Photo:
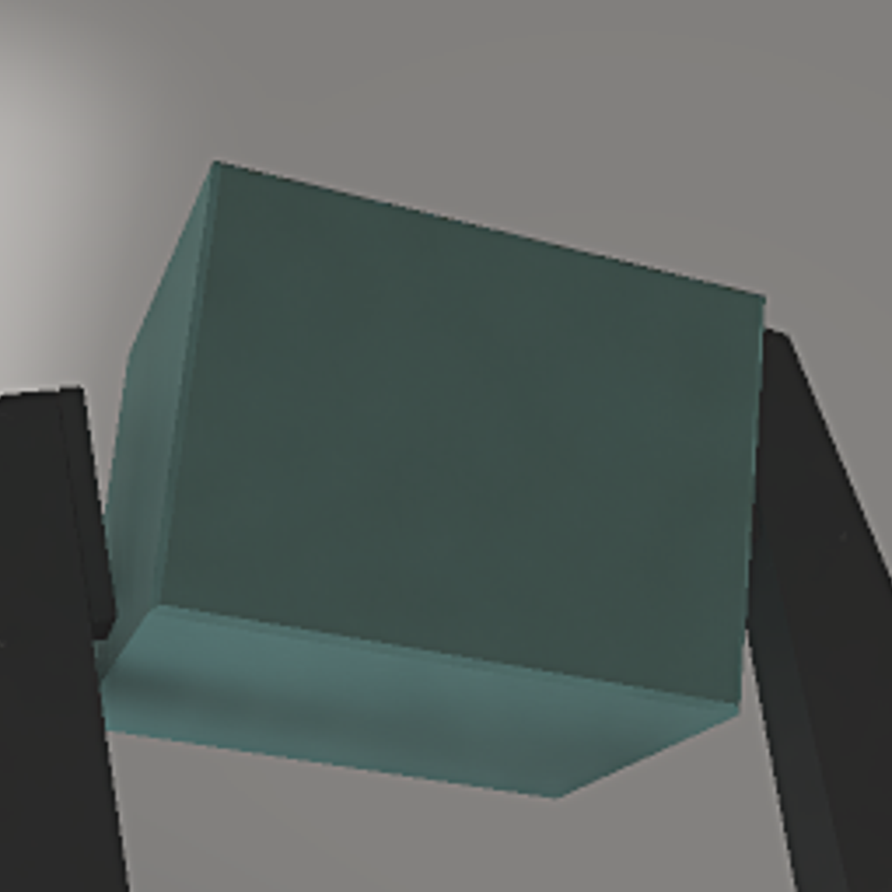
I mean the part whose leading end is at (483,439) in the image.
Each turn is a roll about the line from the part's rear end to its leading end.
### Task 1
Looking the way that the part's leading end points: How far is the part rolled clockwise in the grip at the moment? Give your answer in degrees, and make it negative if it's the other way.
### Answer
-16
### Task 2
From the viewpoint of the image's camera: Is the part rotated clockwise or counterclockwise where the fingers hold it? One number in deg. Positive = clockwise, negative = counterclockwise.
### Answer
16
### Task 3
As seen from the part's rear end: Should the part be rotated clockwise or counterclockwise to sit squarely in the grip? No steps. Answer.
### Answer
clockwise
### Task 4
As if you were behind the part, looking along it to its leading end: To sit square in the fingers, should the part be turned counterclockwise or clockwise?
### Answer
clockwise
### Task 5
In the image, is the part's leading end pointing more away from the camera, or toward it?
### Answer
toward
